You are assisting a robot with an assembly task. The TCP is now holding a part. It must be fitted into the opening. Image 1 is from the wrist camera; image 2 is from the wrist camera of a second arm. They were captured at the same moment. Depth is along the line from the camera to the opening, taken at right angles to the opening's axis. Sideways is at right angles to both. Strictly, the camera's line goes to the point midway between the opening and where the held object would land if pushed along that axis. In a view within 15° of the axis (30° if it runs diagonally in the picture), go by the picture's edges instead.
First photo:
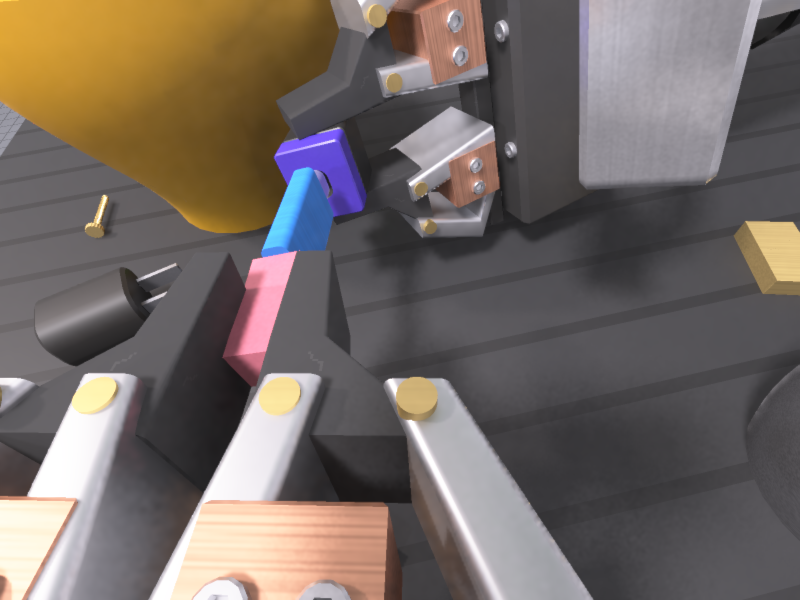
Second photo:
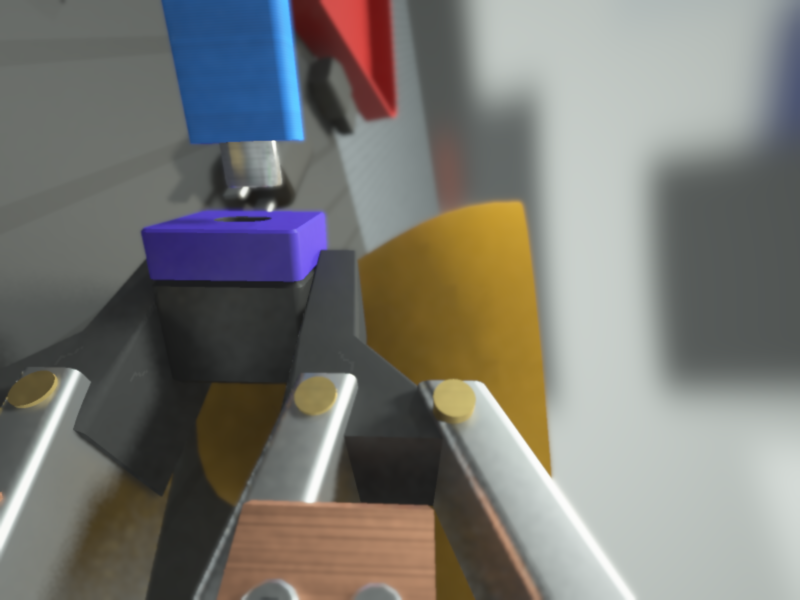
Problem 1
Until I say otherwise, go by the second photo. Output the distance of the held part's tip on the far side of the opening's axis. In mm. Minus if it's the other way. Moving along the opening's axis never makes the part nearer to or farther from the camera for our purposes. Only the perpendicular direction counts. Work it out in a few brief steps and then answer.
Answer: The second photo: tip at [255, 186], opening at [243, 218]
The first photo: tip at [318, 182], opening at [320, 184]
Let g be the gap along the axis, d the offset away from the second photo's camera, and s the offset to the right in the second photo
s ≈ 2.2 mm
In the second photo it looks 4.6 mm out along the axis: 0.99 g + 0.14 d = 4.6
In the first photo it looks -0.1 mm out along the axis: 0.53 g + 0.75 d - 0.39 s = -0.1
Solving: g = 5.0 mm, d = -2.5 mm
Answer: -2.5

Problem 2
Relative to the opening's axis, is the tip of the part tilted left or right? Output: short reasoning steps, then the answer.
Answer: Tip at [255, 186]
20 mm back along its center line: [229, 23]
If it were straight, that would be at [236, 24]
The difference has a component of 6.6 px left
At about 8.42 px/mm, that's 6.6 / 8.42 = 0.8 mm
Its rear end leans asin(0.8 / 20) = 2° that way, so its tip points right
Answer: right

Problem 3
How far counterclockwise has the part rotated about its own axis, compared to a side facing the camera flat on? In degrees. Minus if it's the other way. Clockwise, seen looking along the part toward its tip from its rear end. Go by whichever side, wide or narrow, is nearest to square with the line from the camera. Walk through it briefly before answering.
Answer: Across its tip, its midline runs from [228, 186] to [281, 185]
Square to the camera, that would run from [226, 187] to [282, 184]
So it's rolled about 21° clockwise
Answer: -21

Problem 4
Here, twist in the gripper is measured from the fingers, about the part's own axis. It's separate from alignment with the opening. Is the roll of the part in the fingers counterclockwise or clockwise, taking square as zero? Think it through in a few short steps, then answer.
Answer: Across its tip, its midline runs from [228, 186] to [281, 185]
Square in the fingers, that would run from [231, 186] to [279, 185]
So it's rolled about 12° counterclockwise
Answer: counterclockwise

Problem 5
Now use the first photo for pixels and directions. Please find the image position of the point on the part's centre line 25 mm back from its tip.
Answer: [299, 243]

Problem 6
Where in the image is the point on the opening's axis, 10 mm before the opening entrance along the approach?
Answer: [313, 204]

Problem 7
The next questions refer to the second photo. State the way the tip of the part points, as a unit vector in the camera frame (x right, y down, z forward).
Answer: [0.04, 0.93, 0.36]

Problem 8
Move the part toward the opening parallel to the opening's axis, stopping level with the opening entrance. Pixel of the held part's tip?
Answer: [259, 220]

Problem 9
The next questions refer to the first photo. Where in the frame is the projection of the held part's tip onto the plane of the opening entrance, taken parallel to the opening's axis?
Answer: [321, 173]

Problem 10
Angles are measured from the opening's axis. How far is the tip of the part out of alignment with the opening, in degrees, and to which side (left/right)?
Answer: 2 degrees, left

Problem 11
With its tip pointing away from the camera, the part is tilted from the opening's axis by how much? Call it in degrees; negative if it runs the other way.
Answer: -1
